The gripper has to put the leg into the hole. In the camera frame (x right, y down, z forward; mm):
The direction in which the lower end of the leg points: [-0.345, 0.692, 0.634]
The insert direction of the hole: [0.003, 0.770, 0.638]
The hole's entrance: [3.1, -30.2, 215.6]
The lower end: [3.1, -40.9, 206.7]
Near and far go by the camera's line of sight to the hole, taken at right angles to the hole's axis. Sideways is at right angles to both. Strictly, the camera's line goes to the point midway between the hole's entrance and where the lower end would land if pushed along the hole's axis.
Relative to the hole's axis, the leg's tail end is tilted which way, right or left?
Right
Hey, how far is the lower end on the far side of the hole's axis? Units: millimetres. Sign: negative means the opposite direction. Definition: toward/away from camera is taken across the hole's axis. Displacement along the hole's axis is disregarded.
0.0
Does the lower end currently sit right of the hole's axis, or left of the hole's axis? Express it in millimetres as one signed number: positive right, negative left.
0.0
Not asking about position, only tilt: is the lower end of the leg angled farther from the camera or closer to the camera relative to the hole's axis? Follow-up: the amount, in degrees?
Farther, 2 degrees
